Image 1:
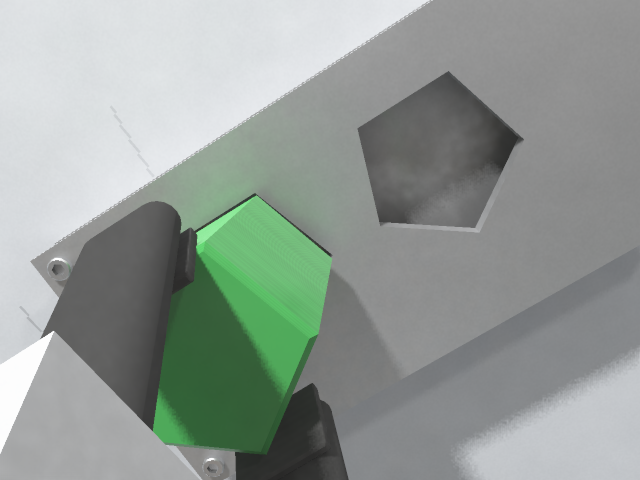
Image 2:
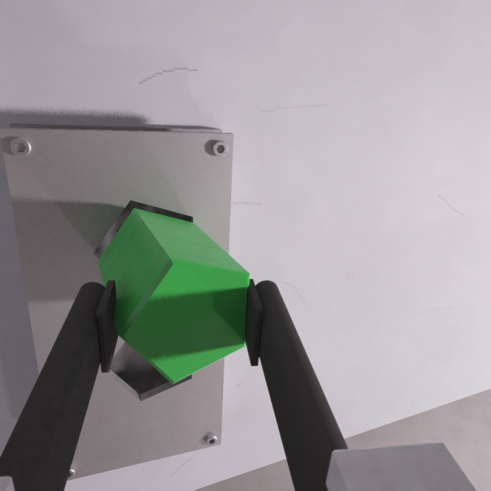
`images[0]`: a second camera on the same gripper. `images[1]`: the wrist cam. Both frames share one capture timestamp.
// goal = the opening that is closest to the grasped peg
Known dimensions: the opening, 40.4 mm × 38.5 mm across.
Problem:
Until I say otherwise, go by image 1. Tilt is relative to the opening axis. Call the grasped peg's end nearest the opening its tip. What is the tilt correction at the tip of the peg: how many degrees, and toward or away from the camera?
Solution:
2° toward the camera
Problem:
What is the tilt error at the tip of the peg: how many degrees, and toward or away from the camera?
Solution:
2° away from the camera
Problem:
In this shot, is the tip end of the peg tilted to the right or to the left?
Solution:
It's tilted to the right.
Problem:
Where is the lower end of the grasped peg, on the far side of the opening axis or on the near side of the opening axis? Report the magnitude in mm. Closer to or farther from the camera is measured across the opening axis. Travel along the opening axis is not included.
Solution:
Near side, 1.1 mm
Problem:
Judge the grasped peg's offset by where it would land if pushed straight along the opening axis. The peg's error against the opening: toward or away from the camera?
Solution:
Toward
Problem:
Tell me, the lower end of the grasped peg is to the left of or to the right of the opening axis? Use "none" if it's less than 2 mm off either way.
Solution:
none
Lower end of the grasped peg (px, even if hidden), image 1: (253, 275)
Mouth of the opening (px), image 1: (251, 274)
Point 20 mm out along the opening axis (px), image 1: (243, 303)
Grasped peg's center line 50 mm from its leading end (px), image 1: (206, 349)
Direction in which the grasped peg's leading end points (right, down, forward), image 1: [0.06, -0.21, 0.98]
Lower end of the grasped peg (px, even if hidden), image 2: (152, 254)
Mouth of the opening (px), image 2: (150, 249)
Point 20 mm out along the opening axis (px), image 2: (156, 269)
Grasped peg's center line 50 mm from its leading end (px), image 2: (189, 313)
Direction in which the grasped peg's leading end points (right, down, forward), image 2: [-0.41, -0.32, 0.85]
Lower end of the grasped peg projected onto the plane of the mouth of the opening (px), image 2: (151, 251)
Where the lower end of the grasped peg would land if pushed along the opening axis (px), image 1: (254, 271)
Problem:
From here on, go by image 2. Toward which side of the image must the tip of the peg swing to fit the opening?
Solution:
Right
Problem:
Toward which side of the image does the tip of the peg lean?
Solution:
Left
